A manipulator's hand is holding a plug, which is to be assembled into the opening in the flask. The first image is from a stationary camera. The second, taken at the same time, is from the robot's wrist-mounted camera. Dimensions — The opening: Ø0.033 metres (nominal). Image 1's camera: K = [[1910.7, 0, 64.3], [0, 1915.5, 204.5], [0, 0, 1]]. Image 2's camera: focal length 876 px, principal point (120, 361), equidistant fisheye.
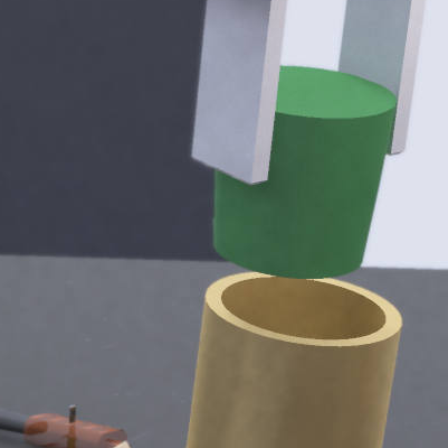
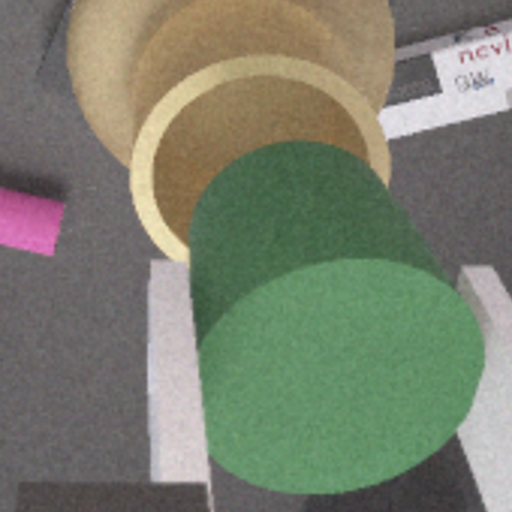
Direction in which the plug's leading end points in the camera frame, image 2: [0.00, -0.63, 0.78]
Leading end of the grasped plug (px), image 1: (288, 250)
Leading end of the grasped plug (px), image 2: (293, 236)
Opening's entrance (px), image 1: (303, 307)
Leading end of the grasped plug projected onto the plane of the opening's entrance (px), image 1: (280, 304)
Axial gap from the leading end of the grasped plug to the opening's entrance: 11.7 mm
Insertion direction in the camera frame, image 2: [0.04, -0.63, 0.77]
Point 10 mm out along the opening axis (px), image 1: (310, 260)
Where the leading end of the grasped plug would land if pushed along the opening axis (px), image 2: (283, 196)
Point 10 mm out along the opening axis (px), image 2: (269, 211)
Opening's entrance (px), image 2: (262, 178)
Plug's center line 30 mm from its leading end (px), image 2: (334, 373)
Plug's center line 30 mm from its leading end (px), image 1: (305, 104)

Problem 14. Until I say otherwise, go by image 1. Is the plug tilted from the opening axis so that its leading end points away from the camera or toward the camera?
Away

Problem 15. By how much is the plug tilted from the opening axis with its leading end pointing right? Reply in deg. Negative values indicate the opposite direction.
1.0

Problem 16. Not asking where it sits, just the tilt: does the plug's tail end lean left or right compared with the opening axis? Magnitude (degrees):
Left, 1.0 degrees
